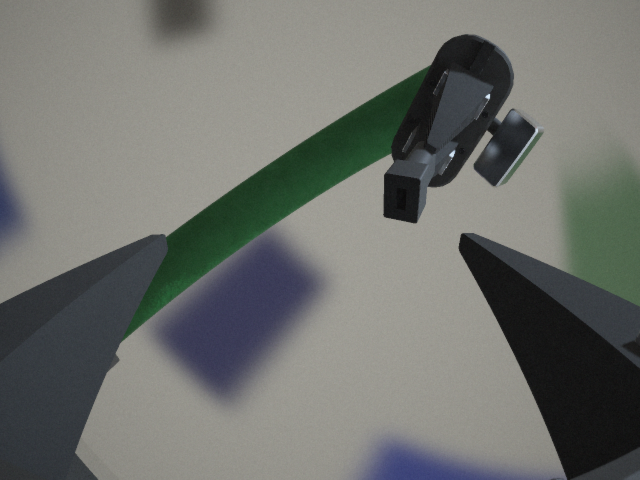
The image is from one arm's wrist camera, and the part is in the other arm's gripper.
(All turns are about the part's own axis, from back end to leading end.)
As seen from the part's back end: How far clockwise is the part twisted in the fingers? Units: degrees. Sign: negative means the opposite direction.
25
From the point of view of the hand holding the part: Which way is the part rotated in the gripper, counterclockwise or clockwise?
clockwise
